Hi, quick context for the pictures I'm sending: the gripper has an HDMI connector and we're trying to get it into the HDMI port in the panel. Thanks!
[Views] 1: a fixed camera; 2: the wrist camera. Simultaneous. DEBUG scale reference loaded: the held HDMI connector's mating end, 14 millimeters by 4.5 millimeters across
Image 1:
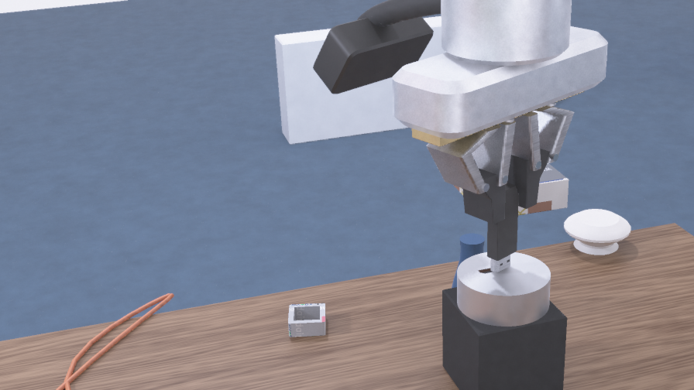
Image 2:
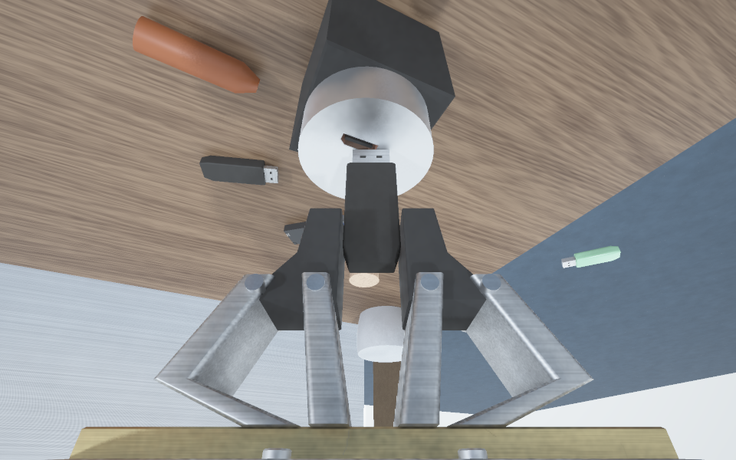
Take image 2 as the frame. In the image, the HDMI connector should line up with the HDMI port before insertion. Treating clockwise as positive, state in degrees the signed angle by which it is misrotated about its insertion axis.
-24°
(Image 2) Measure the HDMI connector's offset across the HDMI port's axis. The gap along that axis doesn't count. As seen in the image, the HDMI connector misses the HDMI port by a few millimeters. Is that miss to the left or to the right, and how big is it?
To the right, 4.8 mm
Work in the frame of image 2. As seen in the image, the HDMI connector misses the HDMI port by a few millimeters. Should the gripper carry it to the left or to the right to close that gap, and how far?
To the left, 4.8 mm
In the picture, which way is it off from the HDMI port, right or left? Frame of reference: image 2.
right
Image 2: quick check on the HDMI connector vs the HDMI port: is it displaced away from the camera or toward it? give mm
away from the camera, 3.7 mm
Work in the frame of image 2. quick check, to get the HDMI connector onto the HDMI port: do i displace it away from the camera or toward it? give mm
toward the camera, 3.7 mm
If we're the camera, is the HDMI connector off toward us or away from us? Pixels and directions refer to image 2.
away from us
